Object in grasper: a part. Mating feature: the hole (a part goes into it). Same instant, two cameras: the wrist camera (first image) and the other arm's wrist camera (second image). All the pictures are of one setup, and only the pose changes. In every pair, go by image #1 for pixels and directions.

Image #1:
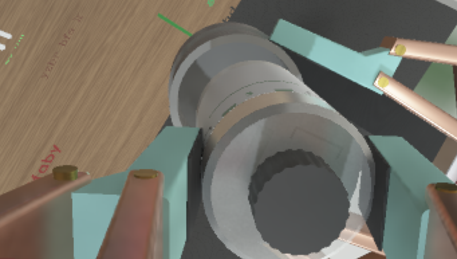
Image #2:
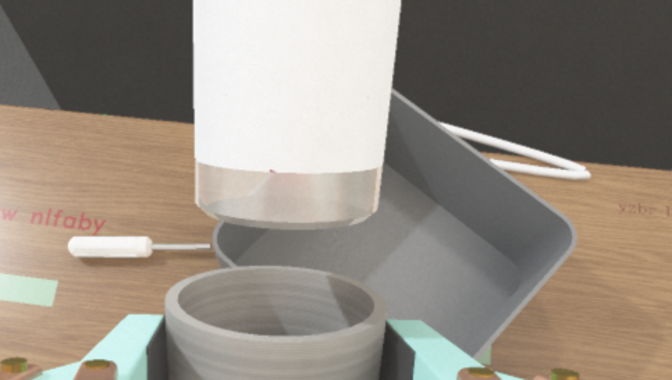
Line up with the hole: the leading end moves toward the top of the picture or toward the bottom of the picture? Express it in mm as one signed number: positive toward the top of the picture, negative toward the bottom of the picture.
0.2
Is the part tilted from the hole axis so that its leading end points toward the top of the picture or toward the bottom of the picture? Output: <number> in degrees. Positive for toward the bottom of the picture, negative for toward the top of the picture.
0
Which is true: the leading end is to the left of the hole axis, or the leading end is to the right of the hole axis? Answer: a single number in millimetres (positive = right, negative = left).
3.6
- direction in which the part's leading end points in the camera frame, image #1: [-0.12, -0.24, 0.96]
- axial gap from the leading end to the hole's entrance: 23.6 mm

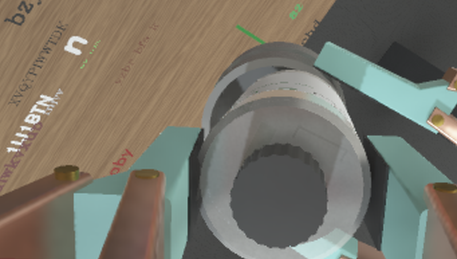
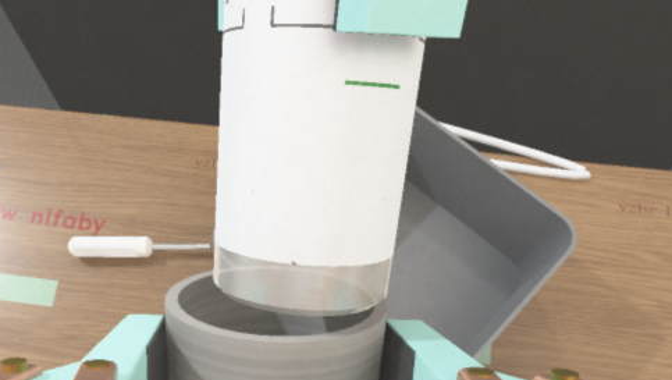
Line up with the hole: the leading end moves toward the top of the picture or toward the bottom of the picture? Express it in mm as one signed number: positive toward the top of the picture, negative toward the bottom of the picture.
-3.1
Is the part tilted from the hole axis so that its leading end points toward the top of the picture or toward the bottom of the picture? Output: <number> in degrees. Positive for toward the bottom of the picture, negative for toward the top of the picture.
3
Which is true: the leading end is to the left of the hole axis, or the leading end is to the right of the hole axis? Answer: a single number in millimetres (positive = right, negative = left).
6.3
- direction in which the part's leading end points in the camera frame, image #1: [0.10, -0.18, 0.98]
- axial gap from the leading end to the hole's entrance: 3.6 mm
